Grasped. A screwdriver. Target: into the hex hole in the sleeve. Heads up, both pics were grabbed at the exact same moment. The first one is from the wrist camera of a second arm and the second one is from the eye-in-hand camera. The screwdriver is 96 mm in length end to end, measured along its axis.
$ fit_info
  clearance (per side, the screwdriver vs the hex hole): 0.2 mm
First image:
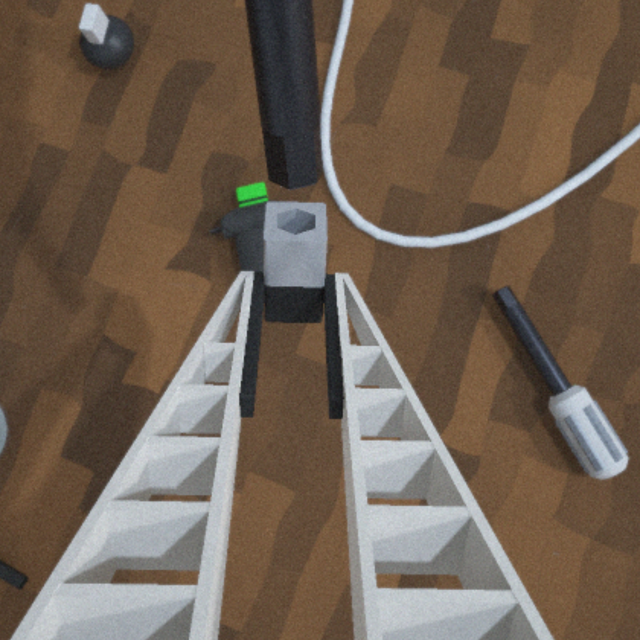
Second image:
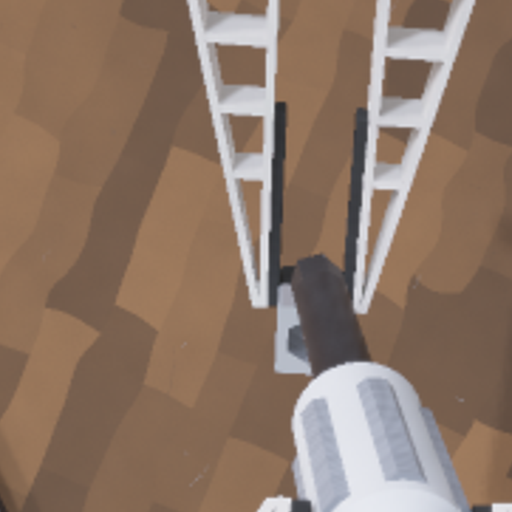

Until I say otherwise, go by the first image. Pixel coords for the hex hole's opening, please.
(295, 221)
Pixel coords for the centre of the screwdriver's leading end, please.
(296, 176)
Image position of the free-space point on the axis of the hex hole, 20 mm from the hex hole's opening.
(297, 137)
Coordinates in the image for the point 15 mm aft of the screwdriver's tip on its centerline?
(287, 91)
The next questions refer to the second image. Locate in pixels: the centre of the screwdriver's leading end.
(315, 276)
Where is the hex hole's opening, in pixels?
(308, 341)
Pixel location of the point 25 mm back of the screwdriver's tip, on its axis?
(331, 331)
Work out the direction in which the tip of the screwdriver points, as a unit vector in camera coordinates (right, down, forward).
[-0.15, -0.53, 0.83]
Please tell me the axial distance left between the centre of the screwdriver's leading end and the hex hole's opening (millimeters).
25.5
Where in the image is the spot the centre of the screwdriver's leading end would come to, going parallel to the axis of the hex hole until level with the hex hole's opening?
(315, 229)
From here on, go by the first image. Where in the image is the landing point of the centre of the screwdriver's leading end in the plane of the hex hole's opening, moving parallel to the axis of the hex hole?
(293, 292)
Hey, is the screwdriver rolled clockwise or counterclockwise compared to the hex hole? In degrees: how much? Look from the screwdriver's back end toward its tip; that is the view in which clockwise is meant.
12.3° clockwise
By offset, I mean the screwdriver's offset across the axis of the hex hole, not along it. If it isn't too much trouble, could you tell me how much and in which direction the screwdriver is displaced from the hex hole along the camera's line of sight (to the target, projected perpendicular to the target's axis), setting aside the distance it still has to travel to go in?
23.6 mm toward the camera
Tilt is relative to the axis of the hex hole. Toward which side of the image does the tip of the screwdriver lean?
Right
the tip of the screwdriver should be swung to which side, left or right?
left
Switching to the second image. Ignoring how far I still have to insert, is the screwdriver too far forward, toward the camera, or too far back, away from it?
It's too far forward.
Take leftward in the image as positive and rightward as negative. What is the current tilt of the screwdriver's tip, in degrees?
6.0°
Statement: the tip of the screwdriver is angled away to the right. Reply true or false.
false
